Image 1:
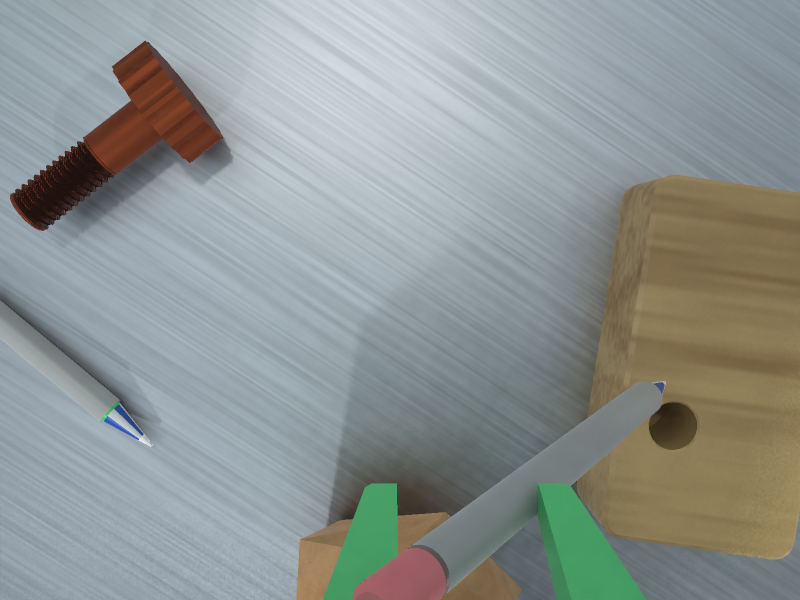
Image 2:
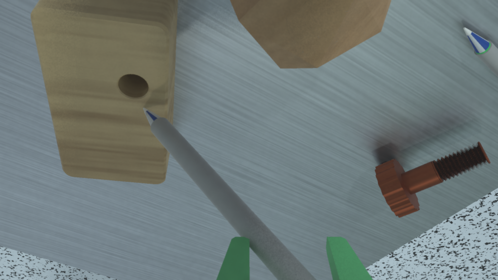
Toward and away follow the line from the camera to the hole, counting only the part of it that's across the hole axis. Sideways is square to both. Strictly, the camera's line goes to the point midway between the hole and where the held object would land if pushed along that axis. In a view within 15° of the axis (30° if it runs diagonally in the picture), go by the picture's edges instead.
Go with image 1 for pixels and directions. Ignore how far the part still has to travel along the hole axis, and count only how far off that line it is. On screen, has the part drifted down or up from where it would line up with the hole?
Up
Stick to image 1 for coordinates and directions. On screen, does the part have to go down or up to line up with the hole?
Down
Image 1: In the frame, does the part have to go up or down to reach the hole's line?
It has to go down in the frame.
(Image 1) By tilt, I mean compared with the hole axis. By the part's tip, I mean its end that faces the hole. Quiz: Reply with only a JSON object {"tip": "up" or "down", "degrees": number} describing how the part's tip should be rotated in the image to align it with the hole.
{"tip": "down", "degrees": 21}
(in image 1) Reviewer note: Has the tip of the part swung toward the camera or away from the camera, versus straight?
The tip has swung 28° away from the camera.
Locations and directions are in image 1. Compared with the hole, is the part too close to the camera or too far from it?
Too close
